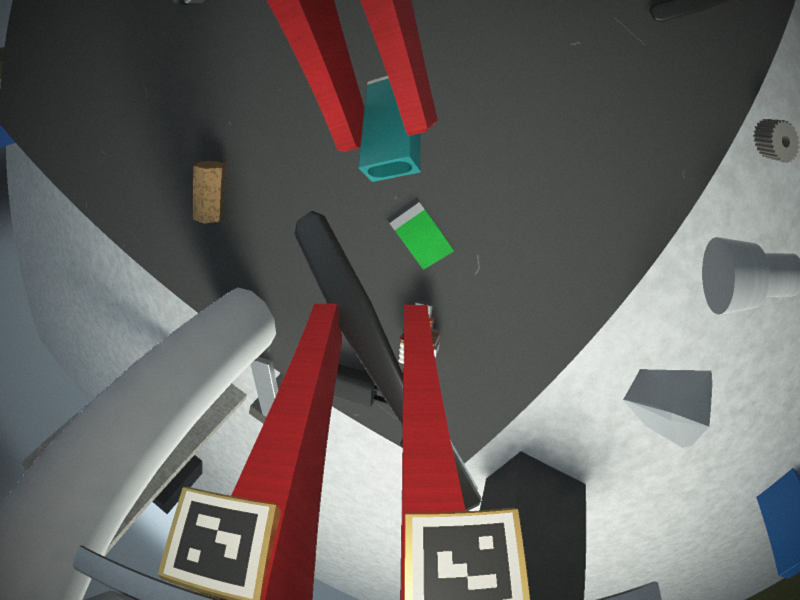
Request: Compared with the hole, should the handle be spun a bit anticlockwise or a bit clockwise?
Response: anticlockwise
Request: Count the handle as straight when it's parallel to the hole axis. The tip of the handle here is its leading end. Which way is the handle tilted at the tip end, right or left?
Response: Left
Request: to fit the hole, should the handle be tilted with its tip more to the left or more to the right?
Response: right
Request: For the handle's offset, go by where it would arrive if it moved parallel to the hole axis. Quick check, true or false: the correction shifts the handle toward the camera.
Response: True
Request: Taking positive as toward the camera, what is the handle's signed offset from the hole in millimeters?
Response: -18.7 mm
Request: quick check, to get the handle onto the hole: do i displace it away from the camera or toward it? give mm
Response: toward the camera, 18.7 mm
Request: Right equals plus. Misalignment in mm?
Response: -25.4 mm
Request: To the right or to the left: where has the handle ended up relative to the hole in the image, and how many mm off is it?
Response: To the left, 25.4 mm
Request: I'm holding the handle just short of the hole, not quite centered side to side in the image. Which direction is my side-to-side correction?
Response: Rightward.
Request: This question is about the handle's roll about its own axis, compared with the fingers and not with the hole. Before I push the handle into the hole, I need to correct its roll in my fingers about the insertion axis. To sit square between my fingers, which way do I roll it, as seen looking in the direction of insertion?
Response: Clockwise
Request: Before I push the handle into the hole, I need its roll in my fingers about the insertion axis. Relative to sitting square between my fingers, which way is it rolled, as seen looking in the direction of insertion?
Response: Counterclockwise
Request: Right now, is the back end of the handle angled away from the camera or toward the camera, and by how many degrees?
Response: Toward the camera, 16.8 degrees
